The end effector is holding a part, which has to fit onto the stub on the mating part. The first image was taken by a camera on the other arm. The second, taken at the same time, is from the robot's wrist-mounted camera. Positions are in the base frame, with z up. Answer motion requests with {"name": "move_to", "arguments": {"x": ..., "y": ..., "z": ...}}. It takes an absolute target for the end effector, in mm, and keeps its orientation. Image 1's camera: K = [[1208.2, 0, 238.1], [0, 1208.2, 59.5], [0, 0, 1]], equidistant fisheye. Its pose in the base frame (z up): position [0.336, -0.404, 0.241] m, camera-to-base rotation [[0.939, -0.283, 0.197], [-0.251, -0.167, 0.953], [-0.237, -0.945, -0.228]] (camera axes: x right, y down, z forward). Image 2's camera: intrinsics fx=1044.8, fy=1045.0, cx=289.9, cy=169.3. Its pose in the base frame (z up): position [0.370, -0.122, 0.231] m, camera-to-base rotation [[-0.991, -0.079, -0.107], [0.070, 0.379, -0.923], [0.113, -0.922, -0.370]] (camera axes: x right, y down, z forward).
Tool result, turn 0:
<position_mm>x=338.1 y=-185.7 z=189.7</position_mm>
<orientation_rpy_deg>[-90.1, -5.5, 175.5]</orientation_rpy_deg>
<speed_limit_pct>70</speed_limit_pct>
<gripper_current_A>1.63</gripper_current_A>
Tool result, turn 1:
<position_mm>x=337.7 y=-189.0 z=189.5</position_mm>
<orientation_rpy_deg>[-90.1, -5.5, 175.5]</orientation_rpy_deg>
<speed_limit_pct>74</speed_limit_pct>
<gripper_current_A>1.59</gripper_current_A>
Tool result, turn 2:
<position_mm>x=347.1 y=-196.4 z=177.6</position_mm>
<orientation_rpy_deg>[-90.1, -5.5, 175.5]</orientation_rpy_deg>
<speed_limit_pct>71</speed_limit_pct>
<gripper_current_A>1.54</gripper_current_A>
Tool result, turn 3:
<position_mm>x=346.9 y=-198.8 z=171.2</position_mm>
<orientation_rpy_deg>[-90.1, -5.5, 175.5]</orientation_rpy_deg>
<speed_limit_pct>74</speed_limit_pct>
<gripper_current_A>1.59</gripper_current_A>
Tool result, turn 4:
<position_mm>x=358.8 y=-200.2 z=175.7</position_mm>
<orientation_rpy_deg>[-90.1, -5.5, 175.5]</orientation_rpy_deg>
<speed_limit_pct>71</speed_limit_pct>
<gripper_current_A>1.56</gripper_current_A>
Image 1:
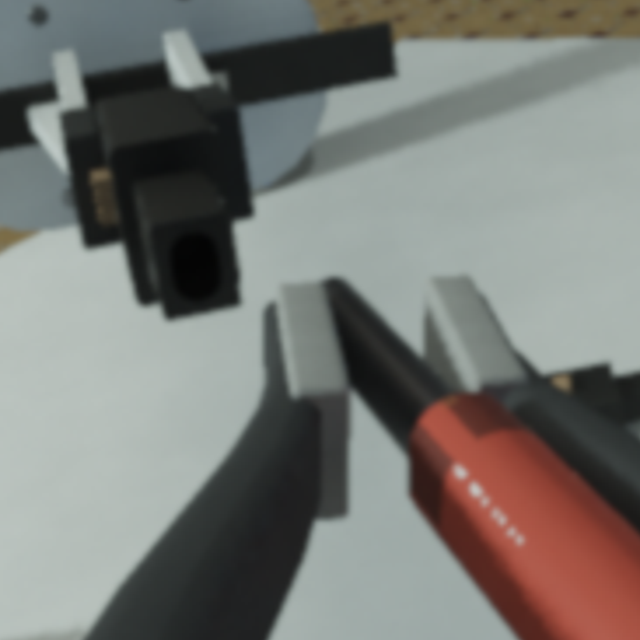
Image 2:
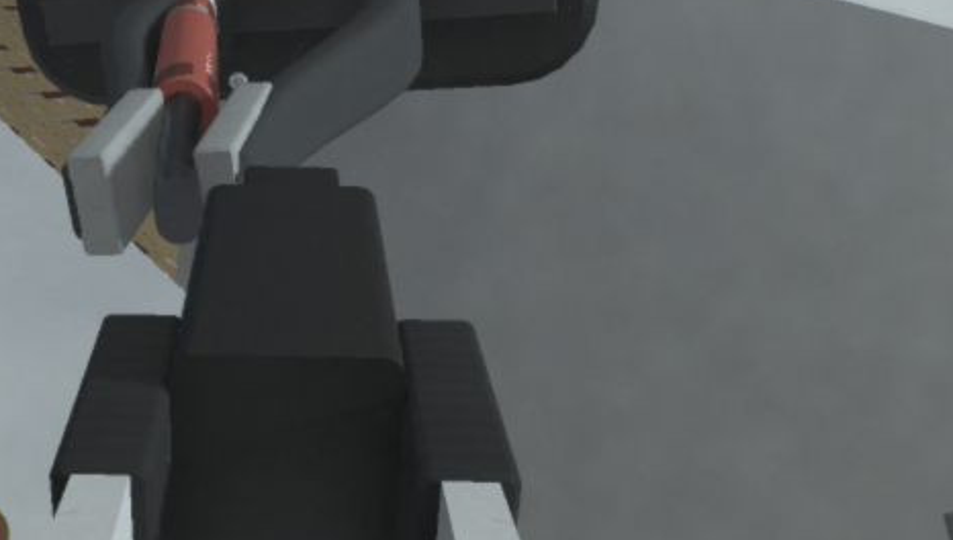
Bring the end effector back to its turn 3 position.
{"name": "move_to", "arguments": {"x": 346.9, "y": -198.8, "z": 171.2}}

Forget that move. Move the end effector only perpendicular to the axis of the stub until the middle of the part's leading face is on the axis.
{"name": "move_to", "arguments": {"x": 373.2, "y": -200.1, "z": 169.5}}

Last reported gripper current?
1.56 A
